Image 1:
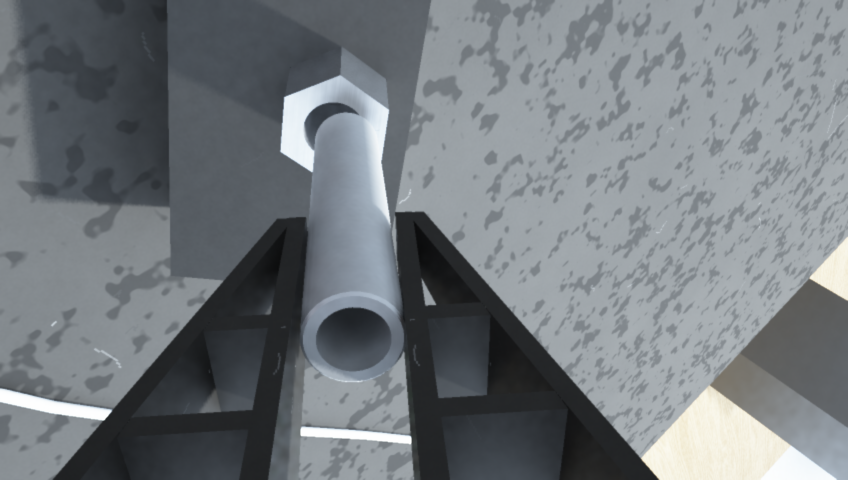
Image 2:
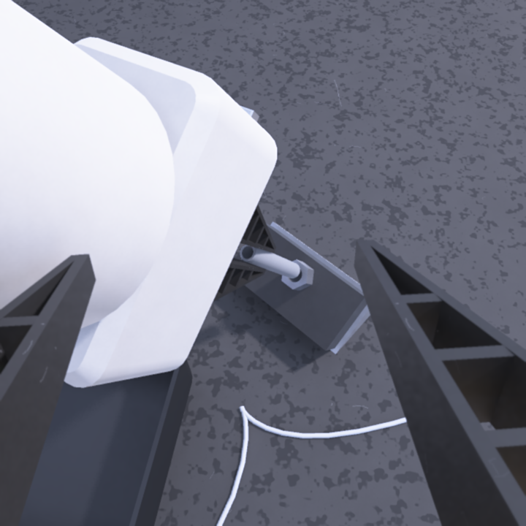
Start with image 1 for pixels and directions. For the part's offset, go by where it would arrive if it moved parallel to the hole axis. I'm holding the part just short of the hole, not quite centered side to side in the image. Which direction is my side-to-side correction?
Leftward.
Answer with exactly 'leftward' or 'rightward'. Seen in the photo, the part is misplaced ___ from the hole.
rightward
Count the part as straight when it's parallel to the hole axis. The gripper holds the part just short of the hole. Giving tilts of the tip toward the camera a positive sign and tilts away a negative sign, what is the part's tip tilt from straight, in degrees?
-7°
